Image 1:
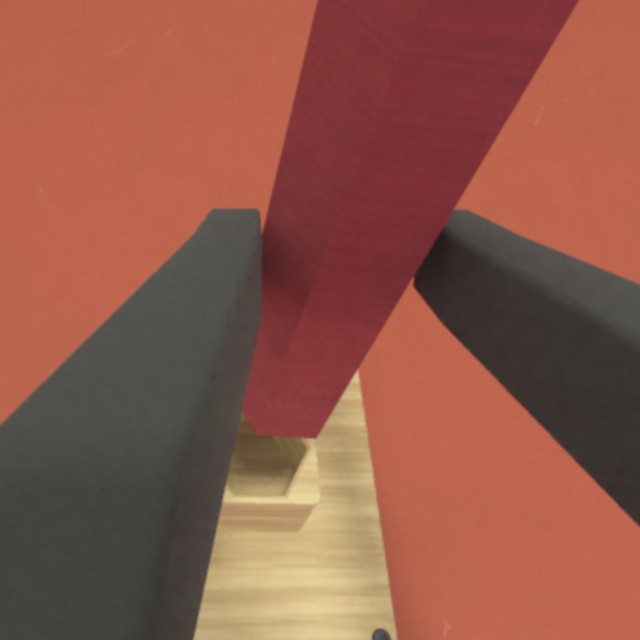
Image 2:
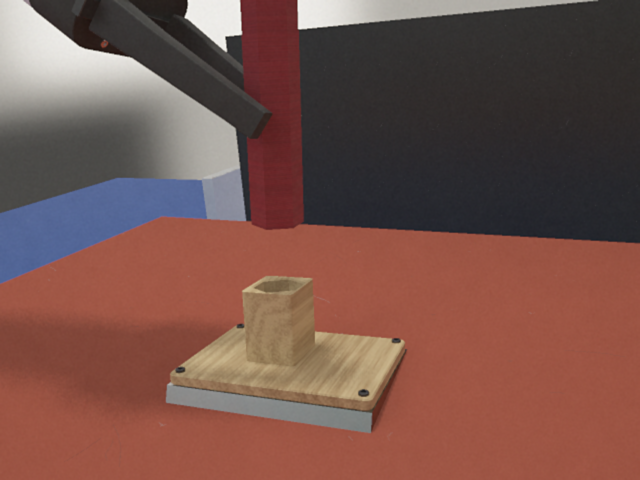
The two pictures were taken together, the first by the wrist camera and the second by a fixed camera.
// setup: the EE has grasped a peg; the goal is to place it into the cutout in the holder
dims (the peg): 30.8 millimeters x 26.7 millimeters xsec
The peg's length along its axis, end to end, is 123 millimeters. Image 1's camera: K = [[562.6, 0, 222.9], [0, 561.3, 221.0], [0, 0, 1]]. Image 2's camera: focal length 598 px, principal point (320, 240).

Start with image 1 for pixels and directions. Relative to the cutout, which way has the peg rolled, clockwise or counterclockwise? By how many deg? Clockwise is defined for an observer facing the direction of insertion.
1° clockwise
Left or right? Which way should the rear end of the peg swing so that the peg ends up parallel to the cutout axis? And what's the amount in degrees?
4° left
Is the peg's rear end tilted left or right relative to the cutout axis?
Right
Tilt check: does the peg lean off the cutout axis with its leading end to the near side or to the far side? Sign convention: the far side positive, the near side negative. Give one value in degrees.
-4
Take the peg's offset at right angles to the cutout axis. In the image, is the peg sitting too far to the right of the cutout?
Yes
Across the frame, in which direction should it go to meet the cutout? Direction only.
left
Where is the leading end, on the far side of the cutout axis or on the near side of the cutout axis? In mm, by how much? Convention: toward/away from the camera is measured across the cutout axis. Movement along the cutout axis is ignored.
4.8 mm to the far side
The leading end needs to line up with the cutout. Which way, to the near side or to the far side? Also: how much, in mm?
4.8 mm to the near side
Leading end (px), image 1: (283, 387)
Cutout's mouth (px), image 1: (257, 447)
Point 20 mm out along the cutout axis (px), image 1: (262, 426)
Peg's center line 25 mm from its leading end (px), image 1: (303, 340)
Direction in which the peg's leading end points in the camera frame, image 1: [-0.10, 0.66, 0.74]
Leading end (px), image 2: (277, 223)
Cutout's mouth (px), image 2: (278, 284)
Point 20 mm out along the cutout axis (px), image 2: (276, 252)
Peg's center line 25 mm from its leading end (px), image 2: (276, 181)
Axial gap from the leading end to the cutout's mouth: 39.3 mm
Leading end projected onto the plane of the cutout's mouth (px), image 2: (281, 287)
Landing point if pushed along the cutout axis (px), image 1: (271, 435)
